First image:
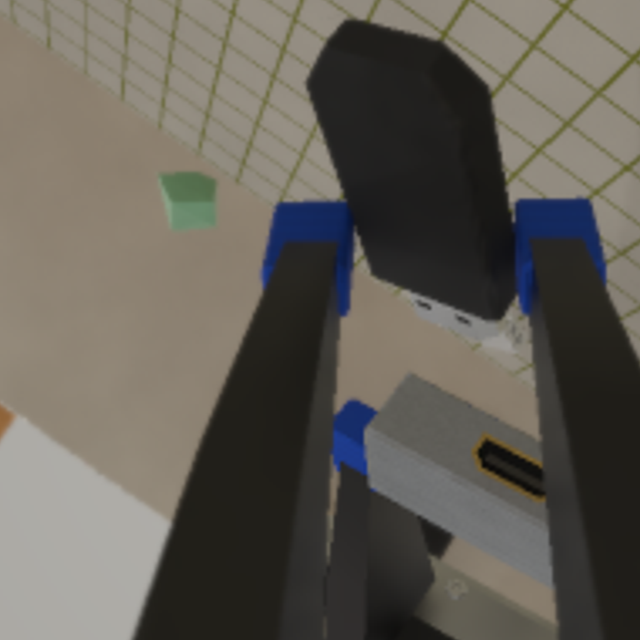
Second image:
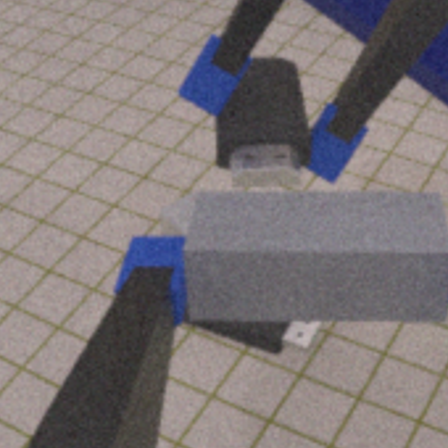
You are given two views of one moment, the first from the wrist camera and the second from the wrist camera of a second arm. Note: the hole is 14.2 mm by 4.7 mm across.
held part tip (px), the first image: (456, 317)
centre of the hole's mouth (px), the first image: (518, 471)
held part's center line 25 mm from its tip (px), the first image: (425, 202)
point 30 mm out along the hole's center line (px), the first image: (532, 361)
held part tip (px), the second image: (267, 177)
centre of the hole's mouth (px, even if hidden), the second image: (340, 220)
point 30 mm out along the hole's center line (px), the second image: (337, 146)
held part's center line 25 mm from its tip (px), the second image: (259, 116)
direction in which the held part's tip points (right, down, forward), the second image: [0.11, 0.66, -0.74]
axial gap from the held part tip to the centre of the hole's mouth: 24.2 mm
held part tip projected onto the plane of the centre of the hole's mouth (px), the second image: (259, 241)
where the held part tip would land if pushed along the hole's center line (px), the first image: (454, 407)
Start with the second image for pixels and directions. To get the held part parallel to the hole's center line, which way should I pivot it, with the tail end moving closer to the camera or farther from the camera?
farther
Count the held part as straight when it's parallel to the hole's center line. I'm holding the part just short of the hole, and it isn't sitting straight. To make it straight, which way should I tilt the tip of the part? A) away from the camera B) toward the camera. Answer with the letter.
B
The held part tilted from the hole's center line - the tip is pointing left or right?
right
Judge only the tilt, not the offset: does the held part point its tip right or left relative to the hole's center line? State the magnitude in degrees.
7.0° right
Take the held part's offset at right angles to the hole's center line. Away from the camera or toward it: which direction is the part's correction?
Toward the camera.
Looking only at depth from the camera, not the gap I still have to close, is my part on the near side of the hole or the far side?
It's on the far side.
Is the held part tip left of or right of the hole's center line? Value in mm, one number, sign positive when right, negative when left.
-13.9
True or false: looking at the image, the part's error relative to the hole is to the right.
False
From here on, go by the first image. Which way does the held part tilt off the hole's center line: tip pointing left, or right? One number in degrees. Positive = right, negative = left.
8.9
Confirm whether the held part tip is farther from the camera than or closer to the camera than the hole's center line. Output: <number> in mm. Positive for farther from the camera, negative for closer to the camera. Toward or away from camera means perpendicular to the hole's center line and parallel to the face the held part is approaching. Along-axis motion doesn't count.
10.4
